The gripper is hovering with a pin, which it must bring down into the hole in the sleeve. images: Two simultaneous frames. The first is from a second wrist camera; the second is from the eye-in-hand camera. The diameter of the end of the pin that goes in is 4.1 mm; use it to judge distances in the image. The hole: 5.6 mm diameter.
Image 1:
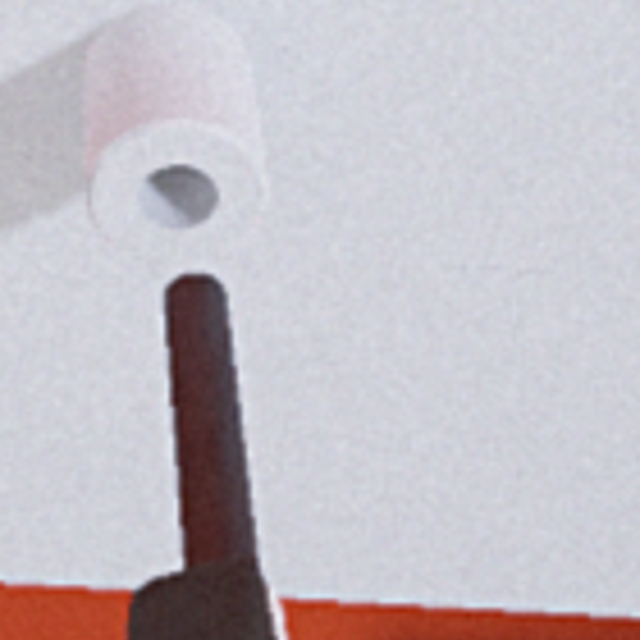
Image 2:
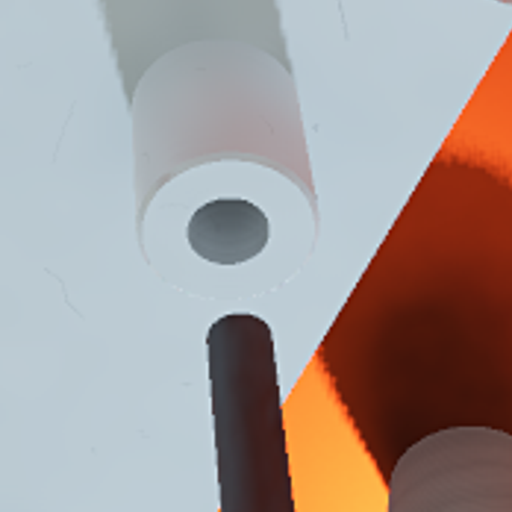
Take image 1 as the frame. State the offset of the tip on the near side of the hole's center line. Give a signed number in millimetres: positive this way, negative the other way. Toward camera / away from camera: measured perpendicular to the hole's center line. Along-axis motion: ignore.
0.2

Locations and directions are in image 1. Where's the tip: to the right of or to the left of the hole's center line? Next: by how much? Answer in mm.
right, 0.6 mm

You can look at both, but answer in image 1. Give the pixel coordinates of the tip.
x=195, y=297

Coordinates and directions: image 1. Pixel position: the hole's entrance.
x=177, y=197

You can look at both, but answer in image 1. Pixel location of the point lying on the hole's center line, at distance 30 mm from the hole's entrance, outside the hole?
x=211, y=595

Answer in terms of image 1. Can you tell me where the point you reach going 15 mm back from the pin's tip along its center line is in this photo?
x=214, y=498

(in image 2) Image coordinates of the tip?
x=239, y=338

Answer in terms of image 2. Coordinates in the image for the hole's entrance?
x=228, y=231

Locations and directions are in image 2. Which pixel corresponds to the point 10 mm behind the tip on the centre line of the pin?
x=253, y=466

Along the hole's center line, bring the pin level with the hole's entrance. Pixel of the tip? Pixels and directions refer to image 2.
x=228, y=238

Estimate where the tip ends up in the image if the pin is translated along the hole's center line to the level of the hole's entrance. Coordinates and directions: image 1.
x=185, y=195
